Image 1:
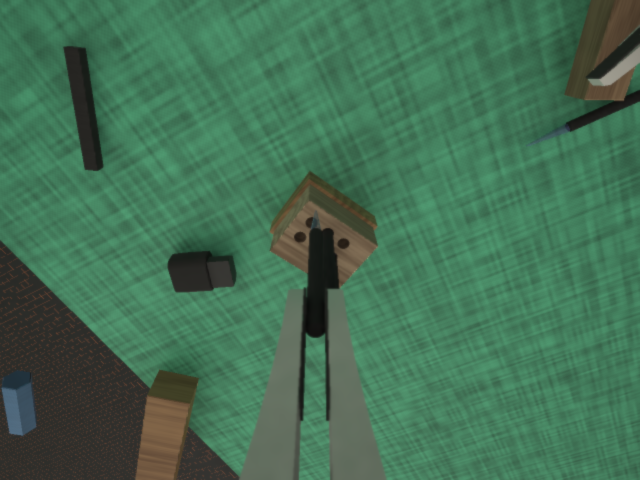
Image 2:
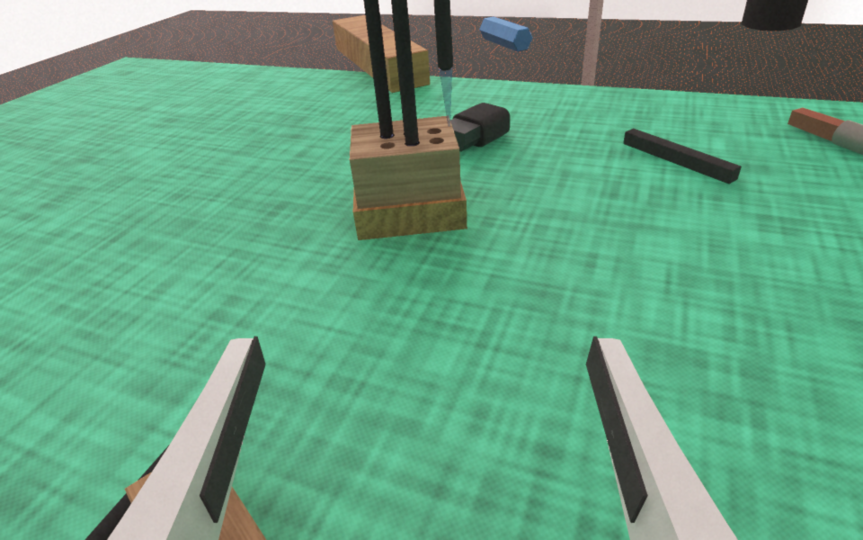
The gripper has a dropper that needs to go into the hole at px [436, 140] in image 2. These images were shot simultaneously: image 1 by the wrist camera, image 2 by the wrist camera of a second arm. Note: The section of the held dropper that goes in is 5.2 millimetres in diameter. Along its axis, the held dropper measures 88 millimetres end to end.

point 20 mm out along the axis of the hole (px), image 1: (310, 240)
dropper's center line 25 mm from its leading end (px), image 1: (315, 234)

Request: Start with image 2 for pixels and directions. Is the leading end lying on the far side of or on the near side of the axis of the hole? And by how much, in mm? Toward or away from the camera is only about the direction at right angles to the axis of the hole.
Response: 10.2 mm to the near side

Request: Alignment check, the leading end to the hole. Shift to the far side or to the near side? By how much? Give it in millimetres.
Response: 10.2 mm to the far side
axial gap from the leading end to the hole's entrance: 10.6 mm
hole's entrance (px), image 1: (311, 222)
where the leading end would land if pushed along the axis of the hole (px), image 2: (450, 149)

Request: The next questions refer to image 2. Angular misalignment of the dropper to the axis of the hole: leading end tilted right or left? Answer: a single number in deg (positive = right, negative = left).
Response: 1
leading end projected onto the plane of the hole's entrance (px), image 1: (316, 203)
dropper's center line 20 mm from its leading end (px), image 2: (446, 77)
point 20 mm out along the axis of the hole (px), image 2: (433, 95)
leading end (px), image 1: (316, 211)
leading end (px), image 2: (449, 125)

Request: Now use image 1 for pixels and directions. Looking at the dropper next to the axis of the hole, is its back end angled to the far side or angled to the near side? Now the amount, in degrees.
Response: 0°

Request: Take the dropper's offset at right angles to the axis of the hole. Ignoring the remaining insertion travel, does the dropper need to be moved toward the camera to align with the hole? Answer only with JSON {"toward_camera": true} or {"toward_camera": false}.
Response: {"toward_camera": false}

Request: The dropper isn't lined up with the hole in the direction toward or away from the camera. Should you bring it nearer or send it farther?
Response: Farther
